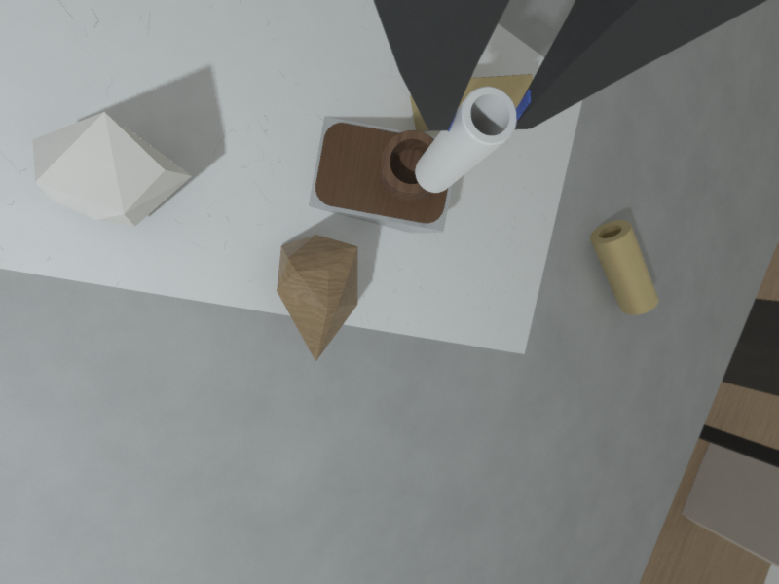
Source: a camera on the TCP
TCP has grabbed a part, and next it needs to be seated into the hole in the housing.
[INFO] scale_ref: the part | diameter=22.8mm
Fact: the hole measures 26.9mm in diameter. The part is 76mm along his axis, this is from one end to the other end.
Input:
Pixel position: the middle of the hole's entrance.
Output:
(412, 161)
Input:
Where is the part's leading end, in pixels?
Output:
(434, 172)
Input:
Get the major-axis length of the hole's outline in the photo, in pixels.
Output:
45 px
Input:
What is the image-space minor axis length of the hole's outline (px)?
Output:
45 px
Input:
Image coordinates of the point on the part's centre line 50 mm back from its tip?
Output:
(465, 140)
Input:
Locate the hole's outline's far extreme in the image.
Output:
(418, 139)
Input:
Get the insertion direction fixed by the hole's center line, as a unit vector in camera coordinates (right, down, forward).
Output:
[0.00, -0.03, 1.00]
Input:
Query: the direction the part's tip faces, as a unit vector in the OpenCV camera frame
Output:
[-0.17, 0.00, 0.99]
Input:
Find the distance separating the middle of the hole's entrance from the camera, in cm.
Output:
25.7 cm
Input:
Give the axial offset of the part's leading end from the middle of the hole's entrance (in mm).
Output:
12 mm
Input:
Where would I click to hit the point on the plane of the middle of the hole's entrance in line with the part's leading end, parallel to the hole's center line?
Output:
(432, 178)
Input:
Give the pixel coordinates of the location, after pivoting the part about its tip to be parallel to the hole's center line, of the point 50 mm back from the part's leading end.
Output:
(446, 143)
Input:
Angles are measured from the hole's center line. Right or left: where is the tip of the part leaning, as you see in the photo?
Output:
left
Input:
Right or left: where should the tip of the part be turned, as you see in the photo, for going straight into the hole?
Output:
right
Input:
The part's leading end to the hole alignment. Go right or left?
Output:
left
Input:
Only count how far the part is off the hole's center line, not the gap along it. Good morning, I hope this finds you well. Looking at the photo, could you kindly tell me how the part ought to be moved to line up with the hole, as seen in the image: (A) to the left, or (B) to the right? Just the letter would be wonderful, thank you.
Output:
A
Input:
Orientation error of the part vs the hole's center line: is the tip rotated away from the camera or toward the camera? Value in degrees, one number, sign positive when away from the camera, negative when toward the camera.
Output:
-4
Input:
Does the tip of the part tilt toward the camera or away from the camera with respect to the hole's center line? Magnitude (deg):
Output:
toward, 4°
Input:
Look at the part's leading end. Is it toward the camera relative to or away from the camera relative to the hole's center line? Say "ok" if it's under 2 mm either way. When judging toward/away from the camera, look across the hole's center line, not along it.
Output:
toward
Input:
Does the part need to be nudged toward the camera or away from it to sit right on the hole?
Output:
Away from it
